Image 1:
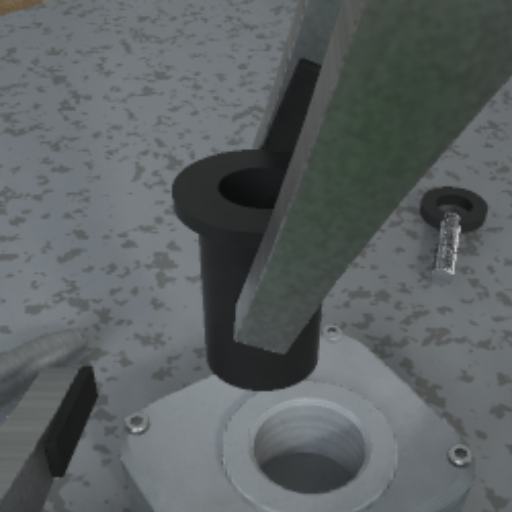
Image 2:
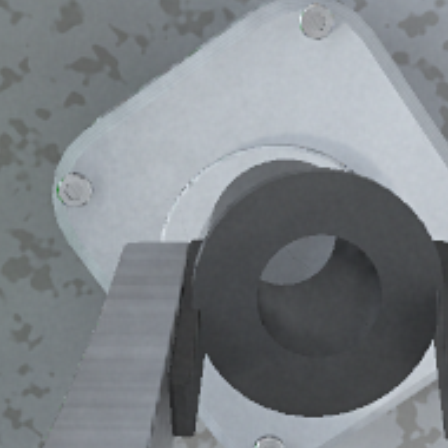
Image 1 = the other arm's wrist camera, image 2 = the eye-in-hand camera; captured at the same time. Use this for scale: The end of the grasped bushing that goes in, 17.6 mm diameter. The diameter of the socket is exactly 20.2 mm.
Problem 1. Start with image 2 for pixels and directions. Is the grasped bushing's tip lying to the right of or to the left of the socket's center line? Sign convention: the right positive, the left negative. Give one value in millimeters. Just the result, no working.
0
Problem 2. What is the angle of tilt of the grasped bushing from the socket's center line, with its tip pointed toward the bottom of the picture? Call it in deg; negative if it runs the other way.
0
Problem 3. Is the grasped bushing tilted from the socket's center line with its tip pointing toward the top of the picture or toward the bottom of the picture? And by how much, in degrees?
0°
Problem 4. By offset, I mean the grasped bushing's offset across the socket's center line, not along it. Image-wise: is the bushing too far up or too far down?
Too far up
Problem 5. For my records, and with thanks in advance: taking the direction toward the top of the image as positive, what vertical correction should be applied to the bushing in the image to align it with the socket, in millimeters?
-8 mm
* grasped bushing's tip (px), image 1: (262,353)
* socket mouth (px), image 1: (309,443)
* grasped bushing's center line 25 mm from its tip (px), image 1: (263,208)
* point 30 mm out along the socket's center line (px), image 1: (319,316)
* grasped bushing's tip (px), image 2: (285,234)
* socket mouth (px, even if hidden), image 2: (277,263)
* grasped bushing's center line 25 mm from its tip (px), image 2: (315,288)
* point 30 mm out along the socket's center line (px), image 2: (283,325)
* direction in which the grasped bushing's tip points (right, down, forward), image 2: [-0.13, -0.22, 0.97]
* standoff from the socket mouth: 22 mm
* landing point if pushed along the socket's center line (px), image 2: (280,201)
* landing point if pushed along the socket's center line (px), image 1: (262,440)
